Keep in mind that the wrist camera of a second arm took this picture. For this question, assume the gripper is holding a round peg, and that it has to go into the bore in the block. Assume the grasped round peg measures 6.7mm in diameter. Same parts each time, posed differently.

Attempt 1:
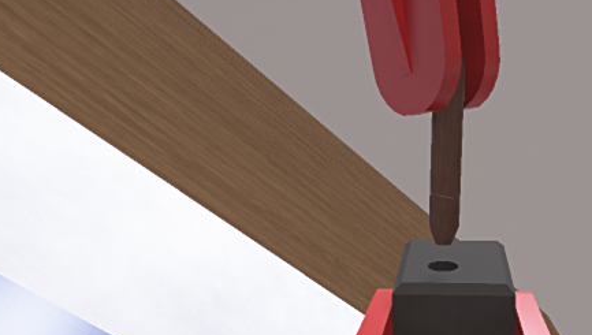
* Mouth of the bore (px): x=443, y=266
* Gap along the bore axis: 5.3 mm

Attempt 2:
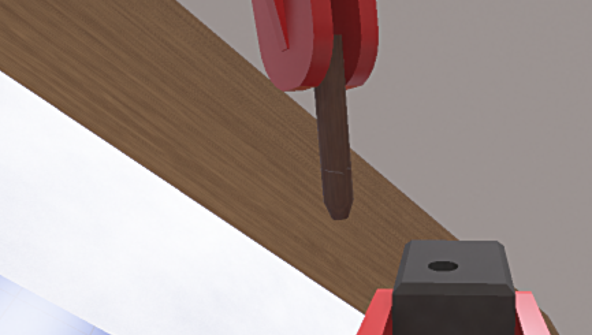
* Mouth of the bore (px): x=443, y=266
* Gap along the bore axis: 9.8 mm

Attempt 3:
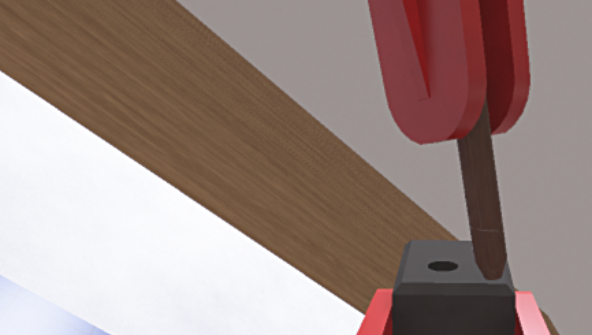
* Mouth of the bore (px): x=443, y=266
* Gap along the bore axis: 2.0 mm

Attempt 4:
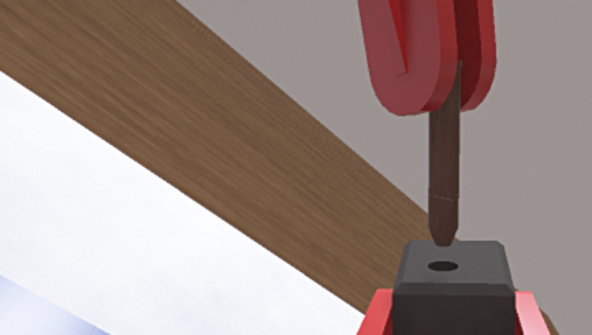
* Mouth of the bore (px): x=443, y=266
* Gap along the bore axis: 5.1 mm

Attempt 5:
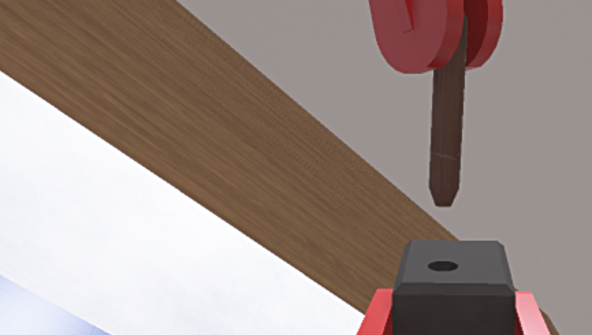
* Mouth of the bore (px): x=443, y=266
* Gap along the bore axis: 13.9 mm
